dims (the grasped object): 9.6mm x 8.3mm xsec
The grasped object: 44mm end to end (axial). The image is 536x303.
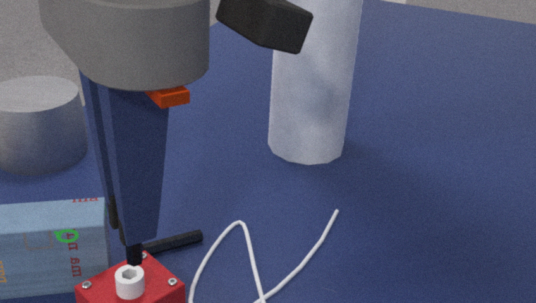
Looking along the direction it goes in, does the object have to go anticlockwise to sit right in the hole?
Yes
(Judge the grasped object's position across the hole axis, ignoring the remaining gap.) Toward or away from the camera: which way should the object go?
Away from the camera
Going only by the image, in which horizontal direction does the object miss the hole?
Rightward
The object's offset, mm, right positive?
3.8 mm
